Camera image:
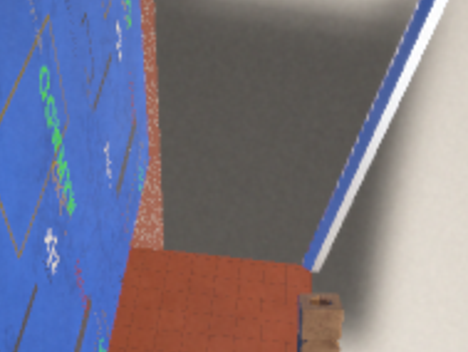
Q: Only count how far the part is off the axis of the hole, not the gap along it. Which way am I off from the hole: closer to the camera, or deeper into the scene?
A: Deeper into the scene.

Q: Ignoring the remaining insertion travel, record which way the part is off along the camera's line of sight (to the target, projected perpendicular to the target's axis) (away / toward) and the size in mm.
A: Away, 6.2 mm

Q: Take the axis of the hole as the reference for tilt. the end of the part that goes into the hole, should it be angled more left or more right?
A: right

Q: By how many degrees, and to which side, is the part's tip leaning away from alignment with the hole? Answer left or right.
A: 20 degrees, left

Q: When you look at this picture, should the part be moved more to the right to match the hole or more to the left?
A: right

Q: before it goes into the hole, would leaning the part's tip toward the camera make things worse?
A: no

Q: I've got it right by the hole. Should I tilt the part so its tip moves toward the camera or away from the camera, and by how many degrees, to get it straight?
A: Tip toward the camera, 10°

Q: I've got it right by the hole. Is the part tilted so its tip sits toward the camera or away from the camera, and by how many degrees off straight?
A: Tip away from the camera, 10°
